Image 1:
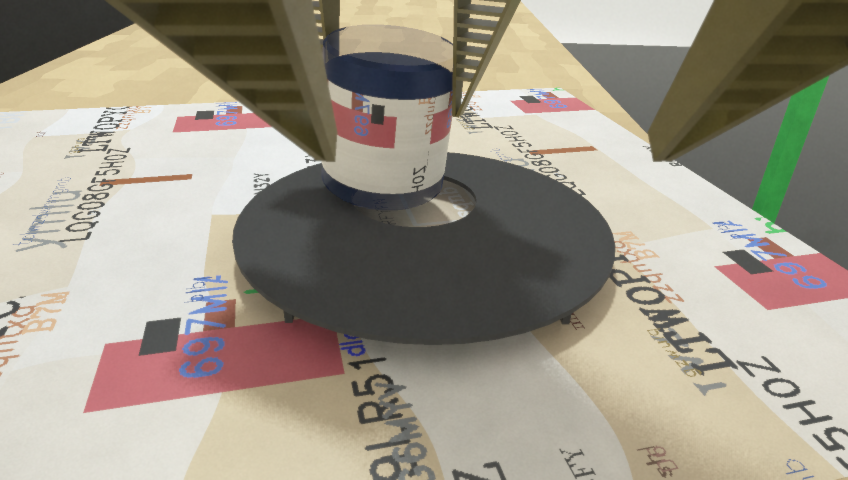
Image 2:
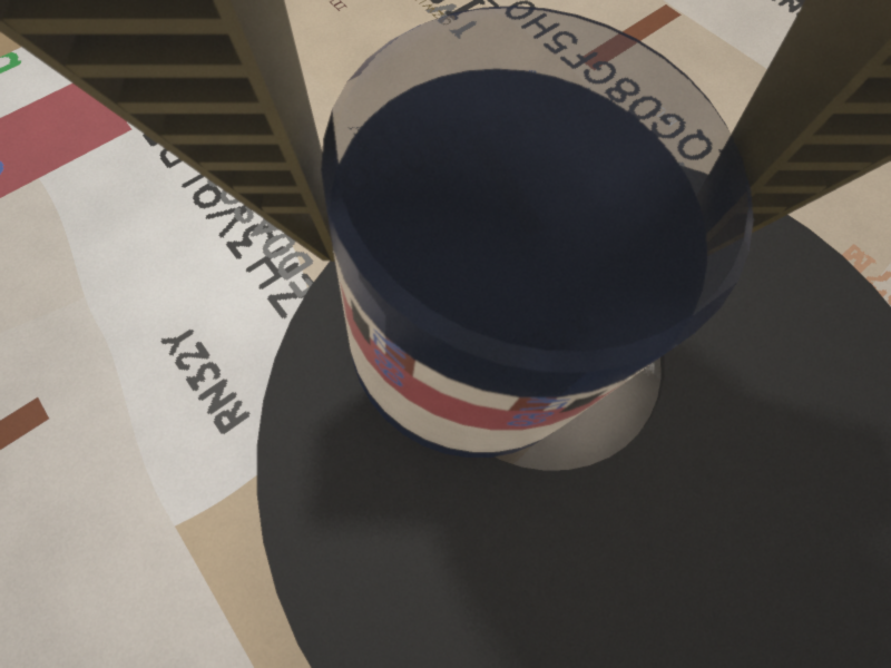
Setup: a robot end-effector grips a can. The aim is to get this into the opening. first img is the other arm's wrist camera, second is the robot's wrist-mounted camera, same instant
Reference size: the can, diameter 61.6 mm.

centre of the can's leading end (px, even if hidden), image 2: (472, 337)
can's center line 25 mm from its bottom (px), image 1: (385, 135)
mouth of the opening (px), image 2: (543, 349)
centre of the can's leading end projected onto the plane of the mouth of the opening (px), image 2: (471, 343)
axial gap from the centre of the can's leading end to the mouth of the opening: 4.3 mm

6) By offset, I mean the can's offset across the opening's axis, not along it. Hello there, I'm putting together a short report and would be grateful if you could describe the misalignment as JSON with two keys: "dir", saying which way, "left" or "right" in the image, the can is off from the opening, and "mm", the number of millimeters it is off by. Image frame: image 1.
{"dir": "left", "mm": 16.1}

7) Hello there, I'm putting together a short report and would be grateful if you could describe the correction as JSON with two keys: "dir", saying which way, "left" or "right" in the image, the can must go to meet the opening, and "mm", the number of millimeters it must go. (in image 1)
{"dir": "right", "mm": 16.1}

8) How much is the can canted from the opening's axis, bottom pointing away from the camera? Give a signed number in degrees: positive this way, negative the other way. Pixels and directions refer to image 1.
+5

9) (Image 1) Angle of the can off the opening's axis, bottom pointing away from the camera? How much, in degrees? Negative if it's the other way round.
+5
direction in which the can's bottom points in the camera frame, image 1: [-0.11, 0.82, 0.57]
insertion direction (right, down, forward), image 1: [-0.03, 0.86, 0.50]

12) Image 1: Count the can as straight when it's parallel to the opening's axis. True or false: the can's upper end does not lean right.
false

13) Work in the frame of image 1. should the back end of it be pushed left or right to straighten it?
left
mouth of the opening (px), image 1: (414, 196)
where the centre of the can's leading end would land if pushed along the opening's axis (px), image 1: (382, 188)
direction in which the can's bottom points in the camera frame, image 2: [-0.10, 0.37, 0.93]
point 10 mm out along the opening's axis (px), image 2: (550, 333)
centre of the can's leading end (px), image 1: (382, 180)
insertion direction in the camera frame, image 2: [0.00, 0.40, 0.91]
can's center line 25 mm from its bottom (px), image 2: (489, 295)

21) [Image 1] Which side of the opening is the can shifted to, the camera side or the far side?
The far side, 9.8 mm.

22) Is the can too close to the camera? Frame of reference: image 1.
No.

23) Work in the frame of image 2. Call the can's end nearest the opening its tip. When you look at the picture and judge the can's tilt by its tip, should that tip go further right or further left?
The tip should go further right.
